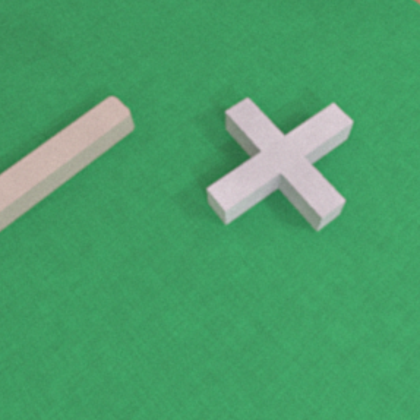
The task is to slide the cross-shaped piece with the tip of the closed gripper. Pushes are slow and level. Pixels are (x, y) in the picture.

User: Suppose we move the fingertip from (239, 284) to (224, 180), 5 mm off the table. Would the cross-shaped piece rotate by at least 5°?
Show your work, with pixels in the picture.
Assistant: In the picture, it goes mostly up.
The center of mass is at (281, 162).
The push's line passes left of the center of mass.
Pushing up, left of the center of mass, turns it clockwise.
Answer: Yes.
